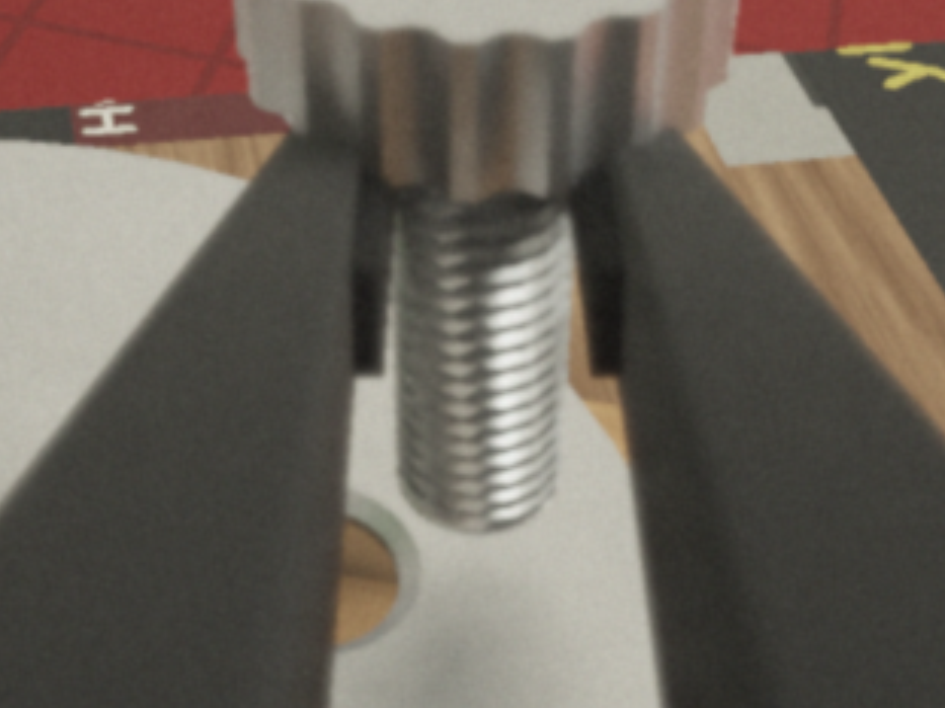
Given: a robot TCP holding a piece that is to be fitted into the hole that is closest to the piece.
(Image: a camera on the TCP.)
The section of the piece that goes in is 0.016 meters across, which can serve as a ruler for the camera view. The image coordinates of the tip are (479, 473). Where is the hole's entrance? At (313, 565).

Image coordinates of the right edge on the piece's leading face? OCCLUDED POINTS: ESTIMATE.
(555, 477)
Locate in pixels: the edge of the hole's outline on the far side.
(323, 499)
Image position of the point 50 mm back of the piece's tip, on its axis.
(484, 61)
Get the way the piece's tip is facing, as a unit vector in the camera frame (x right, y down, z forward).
[0.00, 0.78, 0.62]
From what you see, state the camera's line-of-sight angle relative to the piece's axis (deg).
40°
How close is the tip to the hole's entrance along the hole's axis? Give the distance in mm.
13.1 mm
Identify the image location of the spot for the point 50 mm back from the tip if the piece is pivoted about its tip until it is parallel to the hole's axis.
(540, 45)
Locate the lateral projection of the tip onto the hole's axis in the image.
(320, 474)
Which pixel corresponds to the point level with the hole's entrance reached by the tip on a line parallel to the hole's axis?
(466, 564)
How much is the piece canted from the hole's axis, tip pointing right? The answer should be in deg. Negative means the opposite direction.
5
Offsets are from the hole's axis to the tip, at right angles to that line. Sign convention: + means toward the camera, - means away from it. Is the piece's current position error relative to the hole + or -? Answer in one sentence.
The error is -.
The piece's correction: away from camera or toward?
Toward the camera.
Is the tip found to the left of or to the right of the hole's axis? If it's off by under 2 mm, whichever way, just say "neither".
Right
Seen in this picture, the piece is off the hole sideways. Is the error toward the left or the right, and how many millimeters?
Toward the right, 14.8 mm
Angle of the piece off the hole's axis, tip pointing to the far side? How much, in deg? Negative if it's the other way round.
3
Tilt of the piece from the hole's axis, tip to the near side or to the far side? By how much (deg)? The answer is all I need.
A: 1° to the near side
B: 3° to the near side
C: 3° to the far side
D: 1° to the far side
C
